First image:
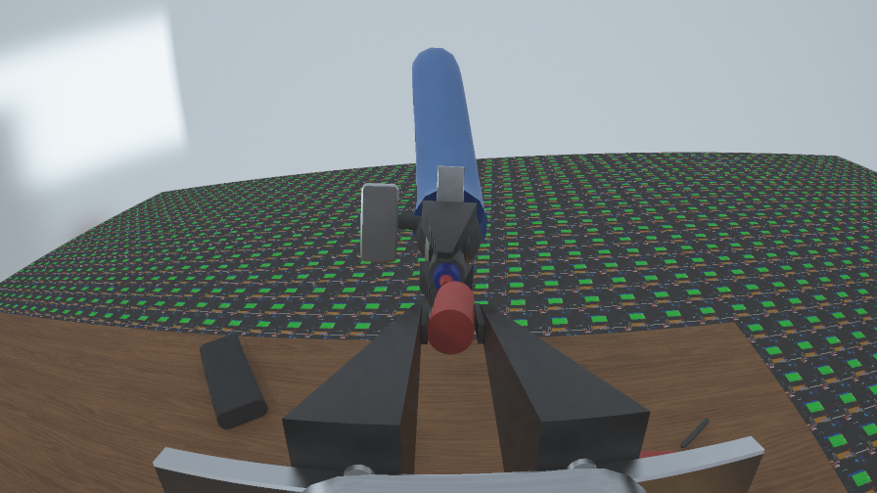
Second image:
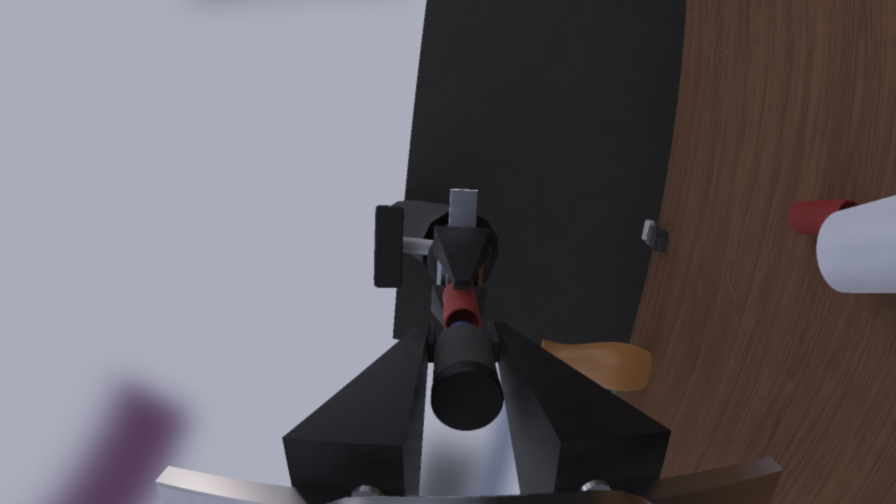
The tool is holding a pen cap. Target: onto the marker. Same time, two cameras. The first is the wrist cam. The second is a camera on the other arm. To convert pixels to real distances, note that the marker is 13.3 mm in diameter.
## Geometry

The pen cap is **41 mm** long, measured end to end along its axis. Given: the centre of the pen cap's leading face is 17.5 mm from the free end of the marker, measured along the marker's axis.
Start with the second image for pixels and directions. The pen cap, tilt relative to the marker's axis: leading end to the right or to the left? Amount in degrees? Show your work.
Leading end at (462, 324)
30 mm back along its center line: (459, 302)
If it were straight, that would be at (461, 304)
The difference has a component of 1.0 px to the left
At about 2.04 px/mm, that's 1.0 / 2.04 = 0.5 mm
Its rear end leans asin(0.5 / 30) = 1° that way, so its leading end points to the right
Answer: 1 degree right
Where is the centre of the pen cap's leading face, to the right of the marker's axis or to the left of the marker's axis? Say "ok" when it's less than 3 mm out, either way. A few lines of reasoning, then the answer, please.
Leading end at (462, 324), marker at (461, 329)
Gap along the axis ≈ 17.5 mm
Pushed straight on, it lands at (464, 339)
Its miss has a component of 2.0 px to the right
Scale that way ≈ 2.58 px/mm
Offset = 2.0 / 2.58 = 0.8 mm
Answer: ok
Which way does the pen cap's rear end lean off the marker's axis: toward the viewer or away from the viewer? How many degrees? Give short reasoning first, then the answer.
Leading end at (462, 324)
30 mm back along its center line: (459, 302)
If it were straight, that would be at (461, 304)
The difference has a component of 2.1 px toward the viewer
At about 1.95 px/mm, that's 2.1 / 1.95 = 1.1 mm
Its rear end leans asin(1.1 / 30) = 2° that way, so its leading end points away from the viewer
Answer: 2 degrees toward
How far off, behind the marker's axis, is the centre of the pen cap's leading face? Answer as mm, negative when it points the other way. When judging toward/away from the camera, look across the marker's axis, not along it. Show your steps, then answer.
The second image: leading end at (462, 324), marker at (461, 329)
The first image: leading end at (454, 299), marker at (445, 285)
Let g be the gap along the axis, d the offset away from the second image's camera, and s the offset to the right in the second image
s ≈ 0.8 mm
In the second image it looks 1.8 mm out along the axis: 0.34 g - 0.94 d + 0.01 s = 1.8
In the first image it looks 4.4 mm across the axis (right is positive): 1.0 d - 0.05 s = 4.4
Solving: g = 17.5 mm, d = 4.4 mm
Answer: 4.4
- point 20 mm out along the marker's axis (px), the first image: (444, 298)
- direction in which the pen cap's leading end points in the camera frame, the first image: [0.07, -0.14, 0.99]
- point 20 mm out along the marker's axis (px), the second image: (460, 313)
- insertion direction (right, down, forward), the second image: [0.00, 0.17, -0.99]
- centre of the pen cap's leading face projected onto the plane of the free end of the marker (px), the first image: (455, 288)
